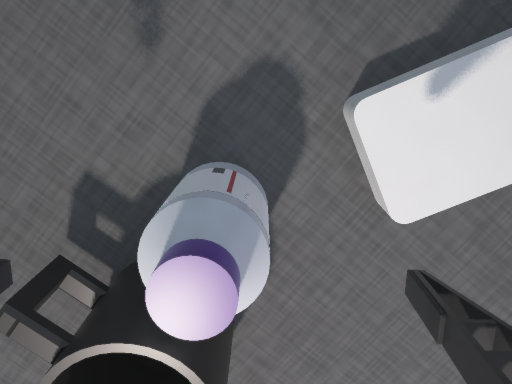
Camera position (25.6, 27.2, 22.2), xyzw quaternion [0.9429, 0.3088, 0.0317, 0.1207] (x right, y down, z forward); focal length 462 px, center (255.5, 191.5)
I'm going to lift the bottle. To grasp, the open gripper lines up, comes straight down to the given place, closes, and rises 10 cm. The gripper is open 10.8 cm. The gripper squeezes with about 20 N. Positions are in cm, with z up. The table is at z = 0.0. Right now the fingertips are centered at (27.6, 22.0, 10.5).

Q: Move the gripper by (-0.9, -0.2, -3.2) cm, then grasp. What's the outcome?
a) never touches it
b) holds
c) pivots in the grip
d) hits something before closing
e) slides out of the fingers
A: e

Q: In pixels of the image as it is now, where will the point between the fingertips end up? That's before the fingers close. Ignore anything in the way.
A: (194, 225)

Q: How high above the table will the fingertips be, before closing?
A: 7.4 cm

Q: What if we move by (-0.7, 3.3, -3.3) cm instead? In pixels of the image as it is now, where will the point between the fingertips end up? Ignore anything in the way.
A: (259, 145)

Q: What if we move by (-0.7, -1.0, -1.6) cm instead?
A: (177, 266)

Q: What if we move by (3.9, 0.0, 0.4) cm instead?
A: (321, 362)

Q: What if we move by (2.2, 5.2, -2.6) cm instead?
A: (370, 154)

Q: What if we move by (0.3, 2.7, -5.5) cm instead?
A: (273, 166)

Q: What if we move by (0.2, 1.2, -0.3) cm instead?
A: (240, 244)
